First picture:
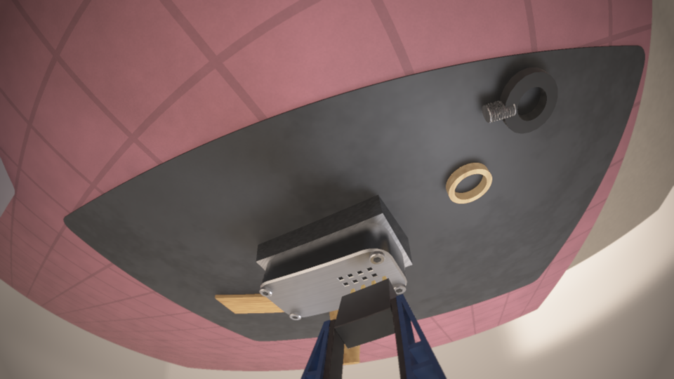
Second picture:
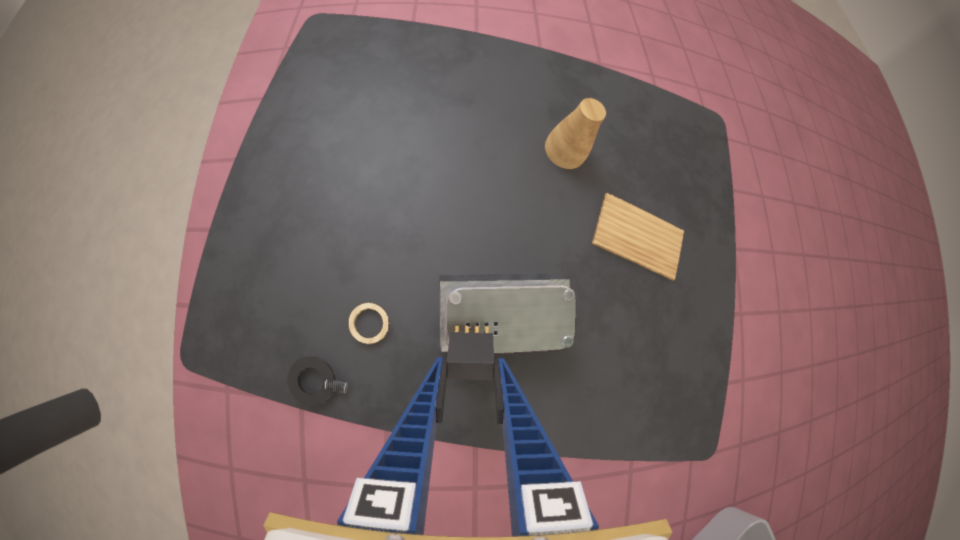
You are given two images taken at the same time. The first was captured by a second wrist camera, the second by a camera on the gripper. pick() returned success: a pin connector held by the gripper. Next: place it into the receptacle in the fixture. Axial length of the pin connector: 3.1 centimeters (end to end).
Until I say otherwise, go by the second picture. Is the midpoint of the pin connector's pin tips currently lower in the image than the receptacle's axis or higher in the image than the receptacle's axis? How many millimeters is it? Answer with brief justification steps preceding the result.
Tip at x=471, y=331, receptacle at x=482, y=329
Gap along the axis ≈ 8.4 mm
Pushed straight in, it lands at x=470, y=328
Its miss has a component of 1.2 px toward the top of the picture
Scale that way ≈ 1.8 px/mm
Offset = 1.2 / 1.8 = 0.7 mm
Final answer: 0.7 mm higher
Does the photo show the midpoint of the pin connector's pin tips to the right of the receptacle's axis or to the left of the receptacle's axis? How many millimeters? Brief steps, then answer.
Tip at x=471, y=331, receptacle at x=482, y=329
Gap along the axis ≈ 8.4 mm
Pushed straight in, it lands at x=470, y=328
Its miss has a component of 11.9 px to the left
Scale that way ≈ 1.83 px/mm
Offset = 11.9 / 1.83 = 6.5 mm
Final answer: 6.5 mm left
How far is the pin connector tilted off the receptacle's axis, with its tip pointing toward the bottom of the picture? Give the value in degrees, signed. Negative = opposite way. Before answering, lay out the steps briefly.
Tip at x=471, y=331
30 mm back along its center line: x=470, y=370
If it were straight, that would be at x=479, y=345
The difference has a component of 26.3 px toward the bottom of the picture
At about 2.11 px/mm, that's 26.3 / 2.11 = 12.5 mm
Its back end leans asin(12.5 / 30) = 25° that way, so its tip points toward the top of the picture
Final answer: -25
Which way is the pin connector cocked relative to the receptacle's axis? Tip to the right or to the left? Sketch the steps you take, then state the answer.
Tip at x=471, y=331
30 mm back along its center line: x=470, y=370
If it were straight, that would be at x=479, y=345
The difference has a component of 8.5 px to the left
At about 2.2 px/mm, that's 8.5 / 2.2 = 3.9 mm
Its back end leans asin(3.9 / 30) = 7° that way, so its tip points to the right
Final answer: Right
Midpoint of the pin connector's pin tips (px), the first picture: x=371, y=288
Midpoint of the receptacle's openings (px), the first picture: x=357, y=277
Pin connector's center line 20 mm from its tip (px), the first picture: x=369, y=313
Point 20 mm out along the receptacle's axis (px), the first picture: x=357, y=313
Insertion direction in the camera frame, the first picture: [0.07, -0.55, 0.83]
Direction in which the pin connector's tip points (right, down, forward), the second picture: [0.02, -0.46, 0.89]
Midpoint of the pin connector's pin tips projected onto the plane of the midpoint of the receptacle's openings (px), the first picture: x=370, y=274
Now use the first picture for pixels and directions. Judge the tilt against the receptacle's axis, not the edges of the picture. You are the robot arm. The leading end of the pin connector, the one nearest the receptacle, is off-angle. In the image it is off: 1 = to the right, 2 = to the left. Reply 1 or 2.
1
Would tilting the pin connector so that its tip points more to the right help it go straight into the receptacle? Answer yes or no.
no
